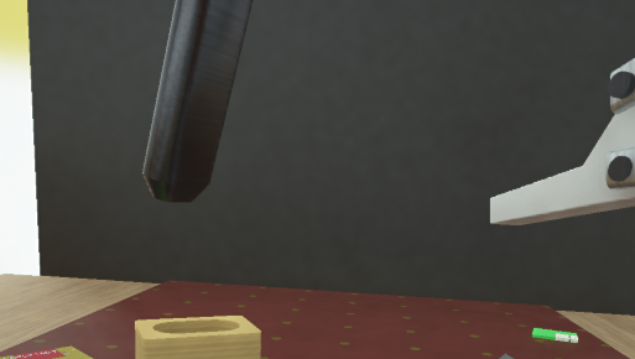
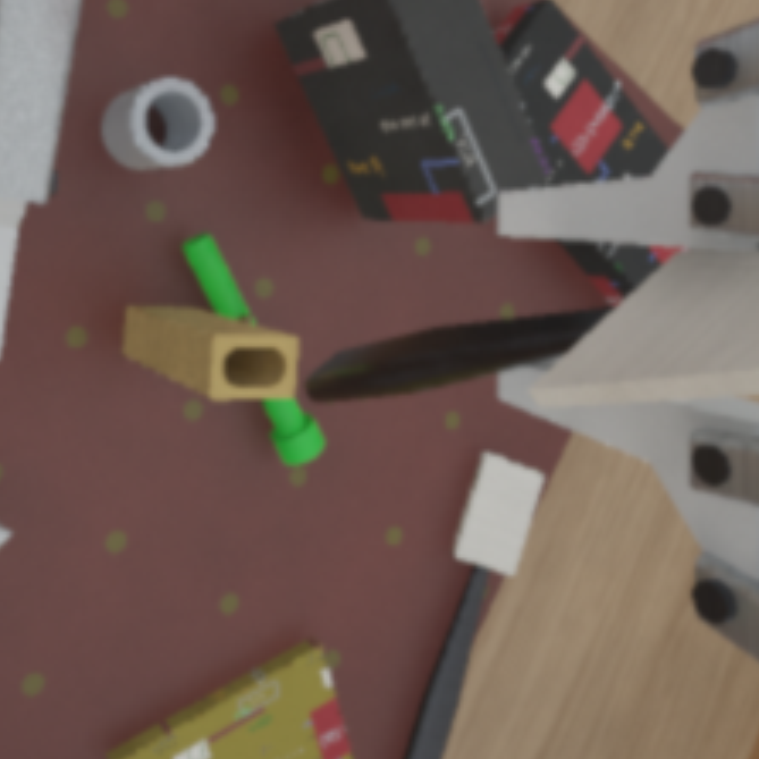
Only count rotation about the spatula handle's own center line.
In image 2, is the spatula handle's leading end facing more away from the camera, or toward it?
away
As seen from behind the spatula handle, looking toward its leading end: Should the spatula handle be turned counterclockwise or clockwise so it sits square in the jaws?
clockwise
